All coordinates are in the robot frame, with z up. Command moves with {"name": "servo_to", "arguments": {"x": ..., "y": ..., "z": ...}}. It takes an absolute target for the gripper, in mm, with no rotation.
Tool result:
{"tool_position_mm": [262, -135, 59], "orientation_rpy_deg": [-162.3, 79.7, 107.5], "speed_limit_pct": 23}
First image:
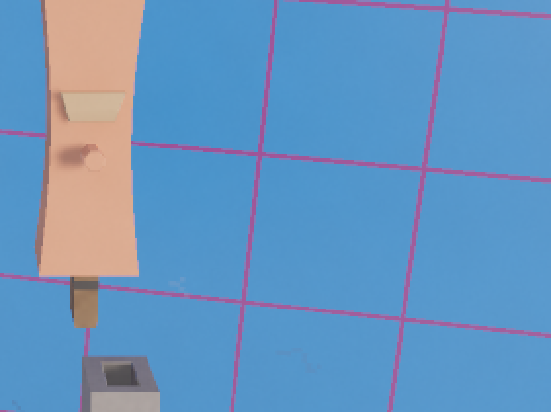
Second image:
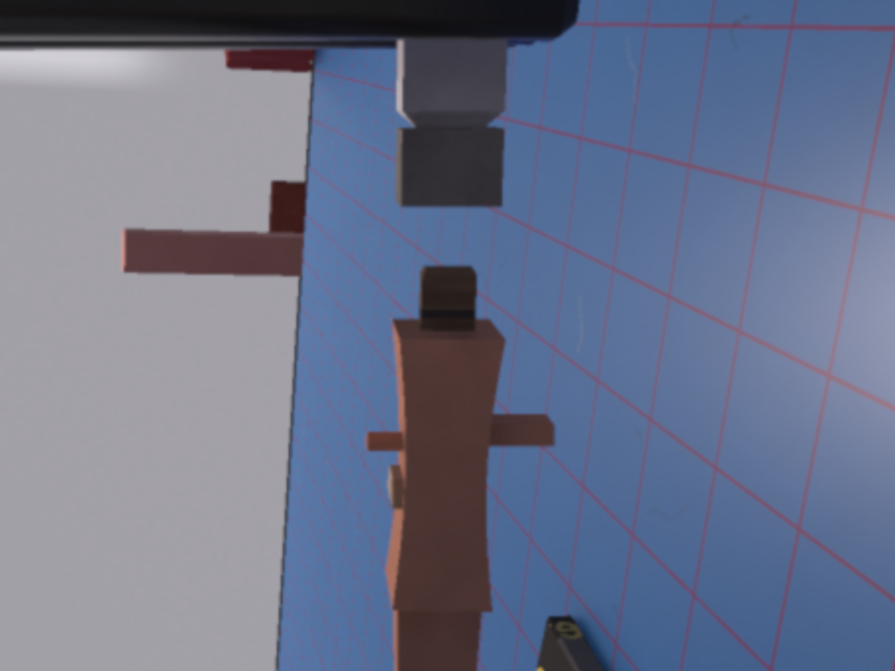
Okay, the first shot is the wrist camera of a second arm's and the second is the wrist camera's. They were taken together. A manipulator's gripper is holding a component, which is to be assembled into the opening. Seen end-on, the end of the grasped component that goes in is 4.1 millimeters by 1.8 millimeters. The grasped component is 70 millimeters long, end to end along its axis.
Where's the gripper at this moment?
[262, -135, 59]
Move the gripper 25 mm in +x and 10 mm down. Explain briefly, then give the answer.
Now at [262, -135, 59]
Move by [25, 0, -10]
x: 262 + 25 = 287
y: -135 + 0 = -135
z: 59 - 10 = 49
So: {"name": "servo_to", "arguments": {"x": 287, "y": -135, "z": 49}}
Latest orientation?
[-162.3, 79.7, 107.5]
